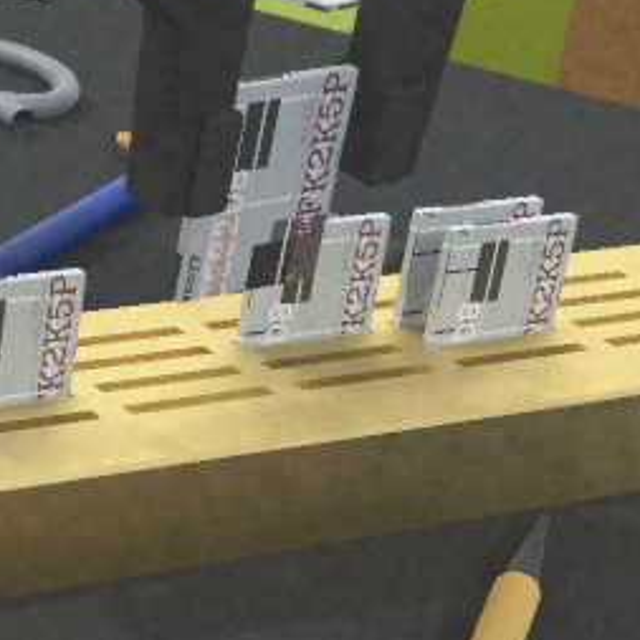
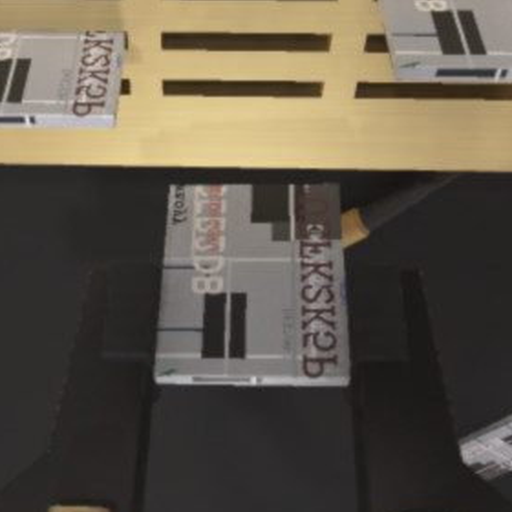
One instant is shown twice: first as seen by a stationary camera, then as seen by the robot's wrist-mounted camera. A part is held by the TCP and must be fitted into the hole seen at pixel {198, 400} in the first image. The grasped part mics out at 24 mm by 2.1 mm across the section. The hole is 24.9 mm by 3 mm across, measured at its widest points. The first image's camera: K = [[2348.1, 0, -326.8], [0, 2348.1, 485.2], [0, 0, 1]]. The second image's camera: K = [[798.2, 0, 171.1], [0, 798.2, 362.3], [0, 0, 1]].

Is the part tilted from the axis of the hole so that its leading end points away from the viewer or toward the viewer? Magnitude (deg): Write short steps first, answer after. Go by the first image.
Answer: Leading end at (241,288)
30 mm back along its center line: (281,90)
If it were straight, that would be at (275,83)
The difference has a component of 5.4 px toward the viewer
At about 2.04 px/mm, that's 5.4 / 2.04 = 2.6 mm
Its back end leans asin(2.6 / 30) = 5° that way, so its leading end points away from the viewer
Answer: Away, 5°
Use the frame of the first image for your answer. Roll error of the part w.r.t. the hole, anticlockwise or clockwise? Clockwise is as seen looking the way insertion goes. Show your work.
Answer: Across its leading end, its midline runs from (172,301) to (308,275)
Matched to the hole, that would run from (169,299) to (311,277)
So it's rolled about 4° anticlockwise
Answer: Anticlockwise
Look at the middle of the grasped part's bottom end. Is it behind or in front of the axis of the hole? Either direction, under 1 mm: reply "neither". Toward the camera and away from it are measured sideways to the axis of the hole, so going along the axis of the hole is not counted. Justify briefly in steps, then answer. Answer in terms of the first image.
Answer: The first image: leading end at (241,288), hole at (198,400)
The second image: leading end at (253,189), hole at (242,88)
Let g be the gap along the axis, d the offset away from the first image's camera, and s the offset to the right in the first image
s ≈ 3.3 mm
In the first image it looks 16.6 mm out along the axis: 0.92 g + 0.39 d = 16.6
In the second image it looks 13.8 mm out along the axis: 0.57 g - 0.6 d + 0.55 s = 13.8
Solving: g = 18.9 mm, d = -2.0 mm
Answer: In front
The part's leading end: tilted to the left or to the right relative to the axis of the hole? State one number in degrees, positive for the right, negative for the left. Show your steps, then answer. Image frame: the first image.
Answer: Leading end at (241,288)
30 mm back along its center line: (281,90)
If it were straight, that would be at (275,83)
The difference has a component of 7.1 px to the right
At about 7.56 px/mm, that's 7.1 / 7.56 = 0.9 mm
Its back end leans asin(0.9 / 30) = 2° that way, so its leading end points to the left
Answer: -2
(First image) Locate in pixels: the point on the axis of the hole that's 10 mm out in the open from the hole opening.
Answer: (209,337)
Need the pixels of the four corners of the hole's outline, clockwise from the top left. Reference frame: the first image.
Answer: (120,406), (263,386), (275,394), (131,414)
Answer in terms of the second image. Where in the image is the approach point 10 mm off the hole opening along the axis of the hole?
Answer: (243,129)
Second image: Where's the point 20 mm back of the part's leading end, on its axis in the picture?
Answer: (252,302)
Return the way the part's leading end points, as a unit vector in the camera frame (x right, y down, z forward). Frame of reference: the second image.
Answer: [0.06, -0.86, 0.51]
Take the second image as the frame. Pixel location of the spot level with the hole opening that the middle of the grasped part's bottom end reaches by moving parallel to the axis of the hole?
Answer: (250,108)
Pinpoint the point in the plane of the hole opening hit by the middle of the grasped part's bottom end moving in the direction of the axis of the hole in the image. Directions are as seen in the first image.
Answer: (221,408)
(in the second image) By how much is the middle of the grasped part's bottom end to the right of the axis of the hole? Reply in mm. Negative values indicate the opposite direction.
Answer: +1.2
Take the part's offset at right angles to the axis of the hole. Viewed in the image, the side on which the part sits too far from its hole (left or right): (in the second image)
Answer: Right
